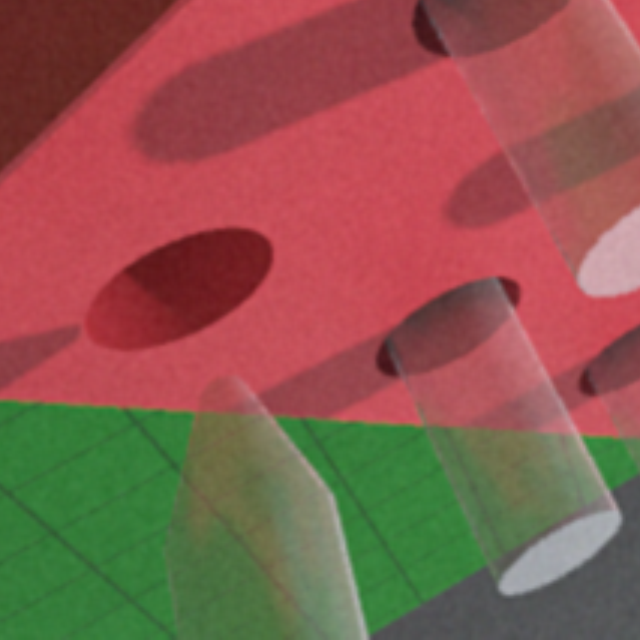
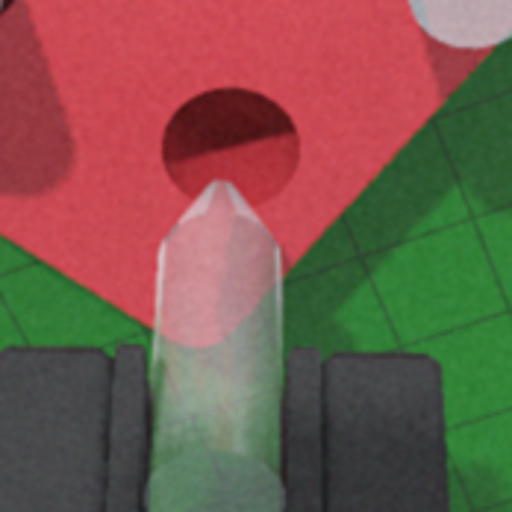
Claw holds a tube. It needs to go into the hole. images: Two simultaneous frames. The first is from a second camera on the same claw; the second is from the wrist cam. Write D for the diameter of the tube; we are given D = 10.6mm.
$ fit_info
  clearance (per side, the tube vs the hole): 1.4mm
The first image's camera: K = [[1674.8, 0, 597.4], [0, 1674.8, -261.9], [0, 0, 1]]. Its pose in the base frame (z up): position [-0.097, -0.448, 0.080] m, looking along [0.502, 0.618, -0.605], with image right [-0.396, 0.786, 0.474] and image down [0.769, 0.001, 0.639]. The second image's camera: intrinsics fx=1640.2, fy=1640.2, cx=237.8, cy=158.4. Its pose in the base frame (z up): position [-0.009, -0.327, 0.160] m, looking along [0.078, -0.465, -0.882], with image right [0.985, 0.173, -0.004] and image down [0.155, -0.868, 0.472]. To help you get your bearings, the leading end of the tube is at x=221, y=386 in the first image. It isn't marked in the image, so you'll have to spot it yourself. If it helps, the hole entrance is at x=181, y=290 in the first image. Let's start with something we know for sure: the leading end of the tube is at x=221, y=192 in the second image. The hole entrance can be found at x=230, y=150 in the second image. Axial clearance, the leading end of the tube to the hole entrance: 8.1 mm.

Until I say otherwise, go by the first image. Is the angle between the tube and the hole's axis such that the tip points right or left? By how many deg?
Right, 8°
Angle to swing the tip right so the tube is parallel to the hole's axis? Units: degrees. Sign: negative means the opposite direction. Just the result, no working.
-8
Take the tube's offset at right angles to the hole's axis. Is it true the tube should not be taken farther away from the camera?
No
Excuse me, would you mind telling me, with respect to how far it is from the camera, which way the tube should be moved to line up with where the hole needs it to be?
Farther from the camera
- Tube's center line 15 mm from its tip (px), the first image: x=268, y=615
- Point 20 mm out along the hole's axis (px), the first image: x=286, y=560
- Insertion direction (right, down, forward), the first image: [-0.47, -0.64, 0.61]
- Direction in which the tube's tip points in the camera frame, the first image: [-0.34, -0.65, 0.68]
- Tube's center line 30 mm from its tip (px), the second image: x=216, y=432
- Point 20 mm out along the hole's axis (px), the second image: x=228, y=259
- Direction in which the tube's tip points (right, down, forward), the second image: [0.00, -0.60, 0.80]
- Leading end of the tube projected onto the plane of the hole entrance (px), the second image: x=222, y=150
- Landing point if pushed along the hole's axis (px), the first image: x=181, y=283
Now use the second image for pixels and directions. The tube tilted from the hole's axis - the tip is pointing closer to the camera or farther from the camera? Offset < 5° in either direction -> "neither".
Closer
